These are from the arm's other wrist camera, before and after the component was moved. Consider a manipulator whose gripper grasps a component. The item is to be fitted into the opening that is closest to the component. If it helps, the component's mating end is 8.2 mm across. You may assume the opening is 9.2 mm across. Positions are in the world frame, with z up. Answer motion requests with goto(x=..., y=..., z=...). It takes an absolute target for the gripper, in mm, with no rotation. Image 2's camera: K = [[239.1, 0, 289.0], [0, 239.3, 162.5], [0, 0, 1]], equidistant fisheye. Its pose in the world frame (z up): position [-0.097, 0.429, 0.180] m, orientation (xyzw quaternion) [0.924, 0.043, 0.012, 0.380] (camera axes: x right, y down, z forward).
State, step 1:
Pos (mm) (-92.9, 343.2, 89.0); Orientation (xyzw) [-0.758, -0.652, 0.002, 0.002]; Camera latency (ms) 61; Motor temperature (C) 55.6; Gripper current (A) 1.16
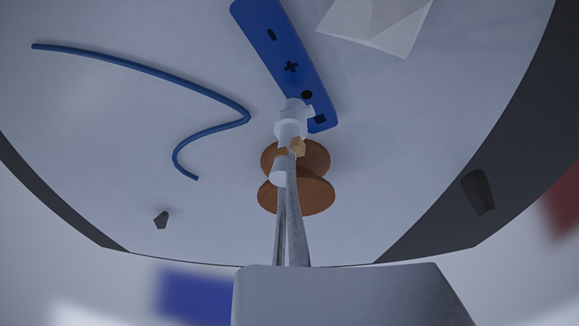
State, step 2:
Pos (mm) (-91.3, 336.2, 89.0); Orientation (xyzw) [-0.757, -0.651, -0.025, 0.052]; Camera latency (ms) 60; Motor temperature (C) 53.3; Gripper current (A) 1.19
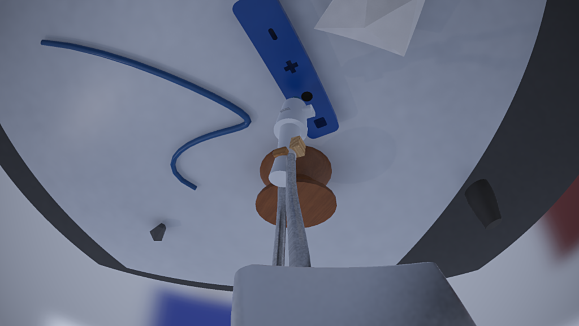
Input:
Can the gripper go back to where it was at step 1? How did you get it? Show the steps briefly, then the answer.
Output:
Now at (-91.3, 336.2, 89.0)
Move by (-1.6, 7.0, 0.0)
x: -91.3 - 1.6 = -92.9
y: 336.2 + 7.0 = 343.2
z: 89.0 + 0.0 = 89.0
So: goto(x=-92.9, y=343.2, z=89.0)

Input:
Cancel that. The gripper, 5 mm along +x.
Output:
goto(x=-86.3, y=336.2, z=89.0)
